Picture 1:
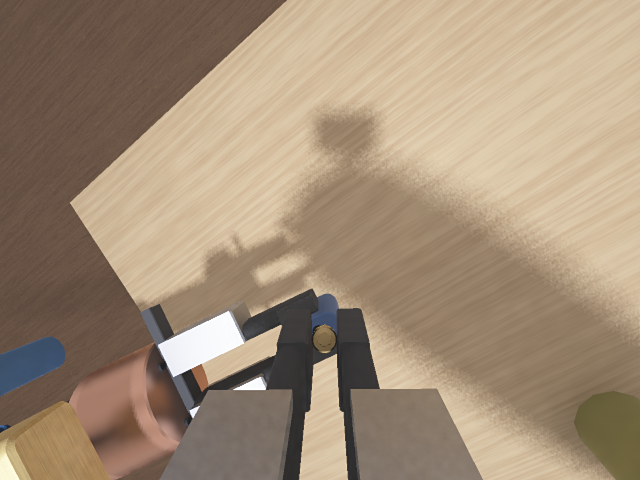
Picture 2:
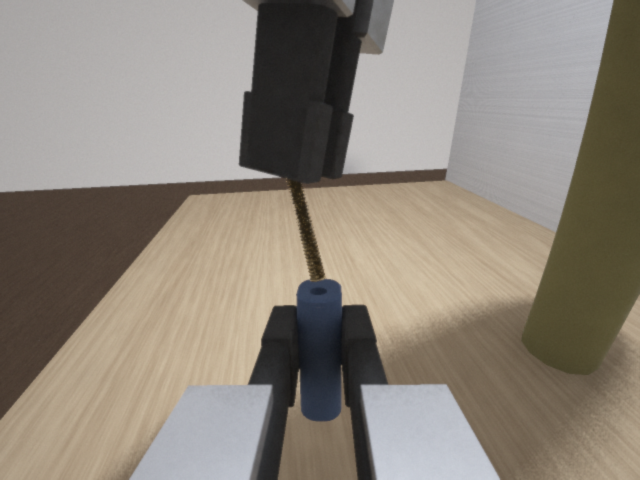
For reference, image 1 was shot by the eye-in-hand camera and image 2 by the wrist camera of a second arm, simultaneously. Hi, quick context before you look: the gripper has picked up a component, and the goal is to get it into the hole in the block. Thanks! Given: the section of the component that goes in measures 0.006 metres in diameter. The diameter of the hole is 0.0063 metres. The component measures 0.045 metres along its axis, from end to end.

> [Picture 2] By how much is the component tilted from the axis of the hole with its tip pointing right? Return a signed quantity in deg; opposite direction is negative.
12.1
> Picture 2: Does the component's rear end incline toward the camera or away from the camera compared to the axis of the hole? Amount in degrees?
away, 6.8°
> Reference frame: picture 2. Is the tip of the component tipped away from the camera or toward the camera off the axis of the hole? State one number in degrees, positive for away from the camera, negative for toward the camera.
-6.8
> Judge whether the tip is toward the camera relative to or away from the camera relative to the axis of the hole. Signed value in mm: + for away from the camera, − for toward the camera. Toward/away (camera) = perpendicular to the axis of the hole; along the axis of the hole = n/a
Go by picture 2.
3.2
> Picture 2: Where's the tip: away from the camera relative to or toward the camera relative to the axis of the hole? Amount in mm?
away, 3.2 mm
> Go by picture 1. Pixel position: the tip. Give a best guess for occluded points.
(324, 330)
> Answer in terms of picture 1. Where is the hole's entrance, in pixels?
(318, 331)
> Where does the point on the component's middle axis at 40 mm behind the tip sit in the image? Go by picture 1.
(324, 338)
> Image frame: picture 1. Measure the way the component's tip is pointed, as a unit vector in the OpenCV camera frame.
[0.01, 0.23, 0.97]
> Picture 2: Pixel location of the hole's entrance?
(318, 291)
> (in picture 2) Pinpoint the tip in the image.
(318, 279)
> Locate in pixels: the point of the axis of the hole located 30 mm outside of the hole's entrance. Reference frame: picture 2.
(316, 206)
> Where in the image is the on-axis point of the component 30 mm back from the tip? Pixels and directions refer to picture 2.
(298, 197)
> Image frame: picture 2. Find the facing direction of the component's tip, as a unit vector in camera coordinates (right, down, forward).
[0.23, 0.96, 0.14]
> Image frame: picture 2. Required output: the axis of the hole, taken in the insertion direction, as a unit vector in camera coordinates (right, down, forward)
[0.02, 0.97, 0.26]
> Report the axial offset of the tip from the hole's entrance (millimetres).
3.2 mm
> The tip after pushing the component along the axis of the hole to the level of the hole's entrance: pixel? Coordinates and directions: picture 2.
(318, 287)
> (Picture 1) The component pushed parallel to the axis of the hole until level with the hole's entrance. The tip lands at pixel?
(324, 328)
